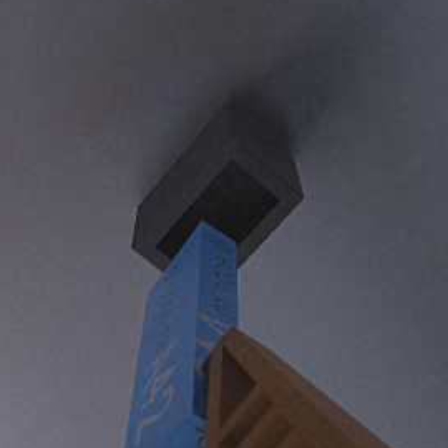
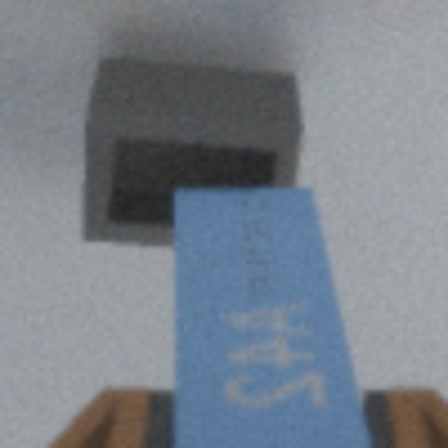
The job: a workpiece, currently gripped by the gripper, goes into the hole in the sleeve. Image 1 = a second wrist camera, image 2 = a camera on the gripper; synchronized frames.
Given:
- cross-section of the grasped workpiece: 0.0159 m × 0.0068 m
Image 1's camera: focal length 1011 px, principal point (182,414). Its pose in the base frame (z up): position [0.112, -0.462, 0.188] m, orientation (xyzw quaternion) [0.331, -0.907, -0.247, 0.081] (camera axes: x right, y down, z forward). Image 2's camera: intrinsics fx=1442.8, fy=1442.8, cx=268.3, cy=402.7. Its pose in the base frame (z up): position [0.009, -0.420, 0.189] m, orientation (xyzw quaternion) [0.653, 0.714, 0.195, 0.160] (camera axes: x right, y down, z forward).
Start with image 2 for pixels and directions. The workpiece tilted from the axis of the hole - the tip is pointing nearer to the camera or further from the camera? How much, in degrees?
0°
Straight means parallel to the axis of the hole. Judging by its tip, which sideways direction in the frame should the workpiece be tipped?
Right
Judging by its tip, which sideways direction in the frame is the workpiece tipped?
Left
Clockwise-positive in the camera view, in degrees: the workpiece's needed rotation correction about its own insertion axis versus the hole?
6°
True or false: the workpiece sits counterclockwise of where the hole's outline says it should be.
True.
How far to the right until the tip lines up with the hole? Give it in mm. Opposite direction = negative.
-6.4
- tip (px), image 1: (191,268)
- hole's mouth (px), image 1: (216,224)
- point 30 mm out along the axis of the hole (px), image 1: (219,294)
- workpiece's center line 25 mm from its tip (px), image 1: (186,336)
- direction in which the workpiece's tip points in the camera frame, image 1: [0.03, -0.52, 0.85]
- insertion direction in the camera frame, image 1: [0.02, -0.50, 0.86]
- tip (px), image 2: (244,215)
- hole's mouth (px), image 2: (190,186)
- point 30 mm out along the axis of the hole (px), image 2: (184,290)
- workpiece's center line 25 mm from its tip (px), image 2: (253,307)
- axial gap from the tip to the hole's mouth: 7.8 mm
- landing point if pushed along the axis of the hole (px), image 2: (243,191)
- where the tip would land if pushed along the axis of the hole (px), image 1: (191,251)
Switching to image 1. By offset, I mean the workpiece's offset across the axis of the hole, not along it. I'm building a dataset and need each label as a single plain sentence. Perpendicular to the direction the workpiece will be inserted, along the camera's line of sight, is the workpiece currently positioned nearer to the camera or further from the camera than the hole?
It is positioned further from the camera.
